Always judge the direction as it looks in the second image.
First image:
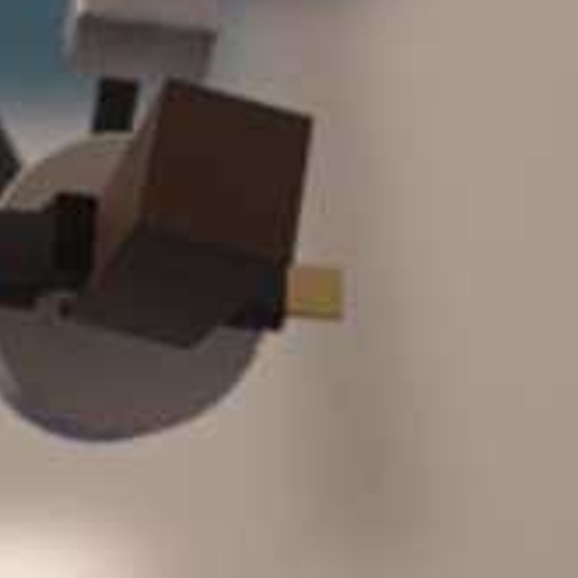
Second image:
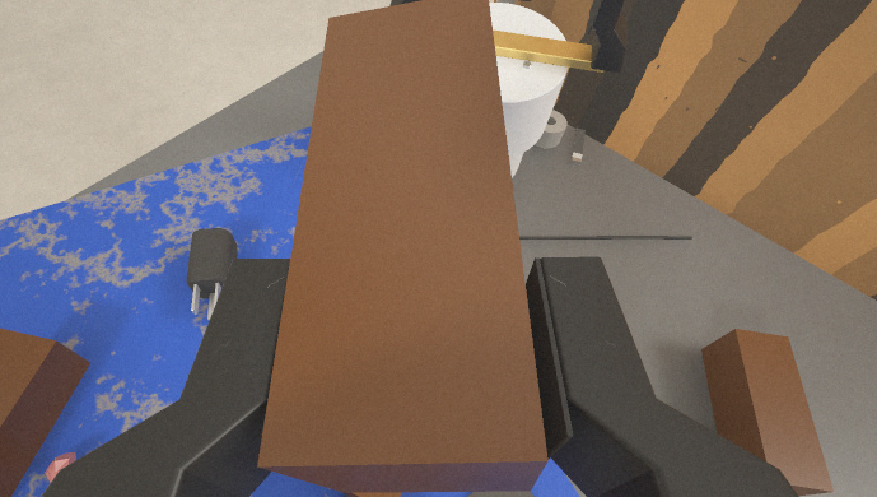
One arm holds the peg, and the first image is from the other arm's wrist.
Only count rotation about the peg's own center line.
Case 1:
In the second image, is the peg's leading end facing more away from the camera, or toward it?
away

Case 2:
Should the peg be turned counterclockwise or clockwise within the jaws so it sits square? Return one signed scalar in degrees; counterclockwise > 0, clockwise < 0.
-9.5

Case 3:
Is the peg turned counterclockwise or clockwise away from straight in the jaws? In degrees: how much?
counterclockwise, 9.5°
